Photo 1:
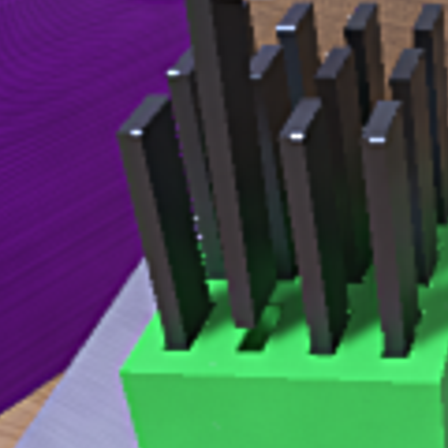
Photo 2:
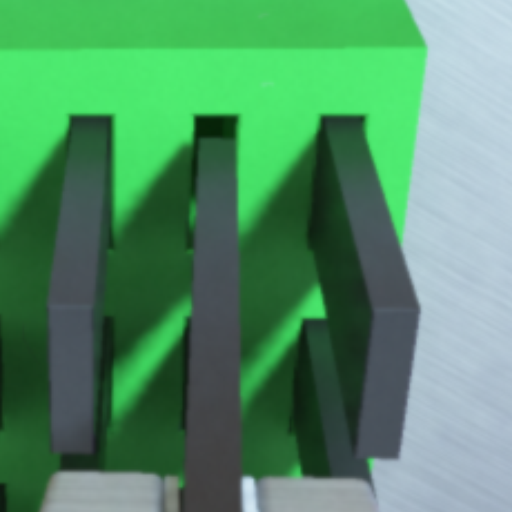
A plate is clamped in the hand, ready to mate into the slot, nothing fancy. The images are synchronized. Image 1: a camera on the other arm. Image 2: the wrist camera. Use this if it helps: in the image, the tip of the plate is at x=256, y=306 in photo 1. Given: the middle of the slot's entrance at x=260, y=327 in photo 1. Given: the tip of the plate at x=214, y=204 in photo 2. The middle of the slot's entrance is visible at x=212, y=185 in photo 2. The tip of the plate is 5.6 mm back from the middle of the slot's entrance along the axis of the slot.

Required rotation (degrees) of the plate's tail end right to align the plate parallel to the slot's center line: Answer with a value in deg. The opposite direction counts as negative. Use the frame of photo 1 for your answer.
-2

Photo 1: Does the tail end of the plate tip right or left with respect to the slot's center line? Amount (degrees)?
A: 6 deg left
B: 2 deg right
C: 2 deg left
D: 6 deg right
B

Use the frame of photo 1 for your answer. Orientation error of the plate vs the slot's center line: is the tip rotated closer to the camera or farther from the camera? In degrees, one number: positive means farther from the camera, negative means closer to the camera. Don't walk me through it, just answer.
1

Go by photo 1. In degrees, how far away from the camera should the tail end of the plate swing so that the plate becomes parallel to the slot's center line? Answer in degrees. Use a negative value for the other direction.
1

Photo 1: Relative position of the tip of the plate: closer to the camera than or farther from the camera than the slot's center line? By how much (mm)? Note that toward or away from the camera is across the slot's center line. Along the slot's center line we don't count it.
0 mm
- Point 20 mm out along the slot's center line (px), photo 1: x=246, y=248
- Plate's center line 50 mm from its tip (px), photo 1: x=226, y=88
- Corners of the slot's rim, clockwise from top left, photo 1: x=259, y=304, x=283, y=305, x=261, y=352, x=235, y=351
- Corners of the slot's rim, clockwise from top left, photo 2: x=193, y=117, x=238, y=117, x=230, y=251, x=188, y=250
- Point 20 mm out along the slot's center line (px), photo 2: x=217, y=253
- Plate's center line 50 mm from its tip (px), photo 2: x=210, y=413
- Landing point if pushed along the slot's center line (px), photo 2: x=212, y=186
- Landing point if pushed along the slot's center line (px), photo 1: x=260, y=327

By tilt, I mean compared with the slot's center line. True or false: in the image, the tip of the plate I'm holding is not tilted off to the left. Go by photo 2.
True

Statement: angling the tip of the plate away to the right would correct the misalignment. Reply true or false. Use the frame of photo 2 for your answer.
false
